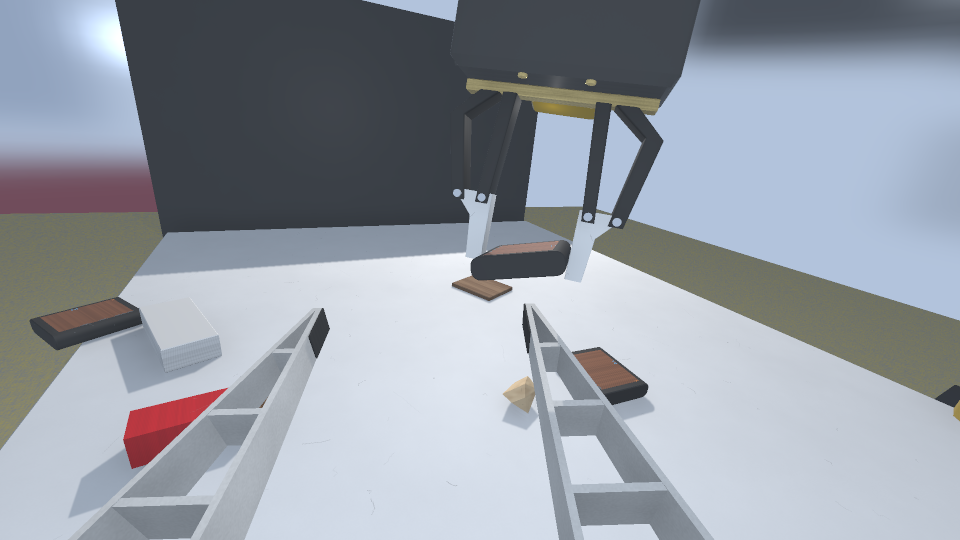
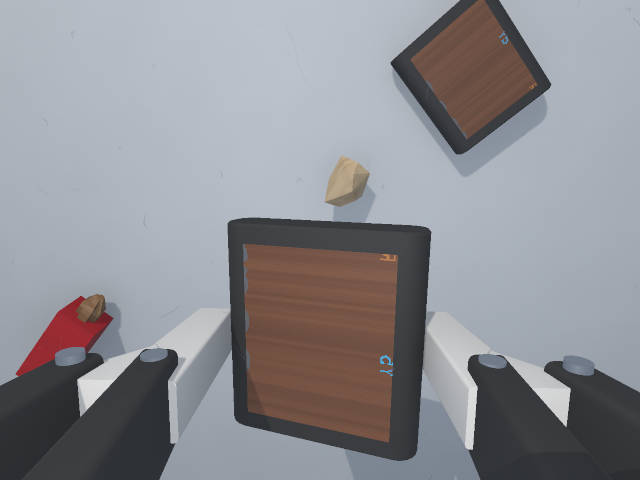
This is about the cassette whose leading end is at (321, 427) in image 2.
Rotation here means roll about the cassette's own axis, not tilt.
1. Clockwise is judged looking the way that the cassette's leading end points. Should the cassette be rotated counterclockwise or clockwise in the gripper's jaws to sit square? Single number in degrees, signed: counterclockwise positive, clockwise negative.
17

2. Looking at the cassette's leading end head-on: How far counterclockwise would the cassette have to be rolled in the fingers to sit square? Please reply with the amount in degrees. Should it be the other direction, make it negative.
-17

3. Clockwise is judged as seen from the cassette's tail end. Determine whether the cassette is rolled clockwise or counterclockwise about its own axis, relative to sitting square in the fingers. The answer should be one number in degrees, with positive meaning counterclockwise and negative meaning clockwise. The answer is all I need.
-17

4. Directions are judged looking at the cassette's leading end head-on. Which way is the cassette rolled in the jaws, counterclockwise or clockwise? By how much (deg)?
counterclockwise, 17 degrees
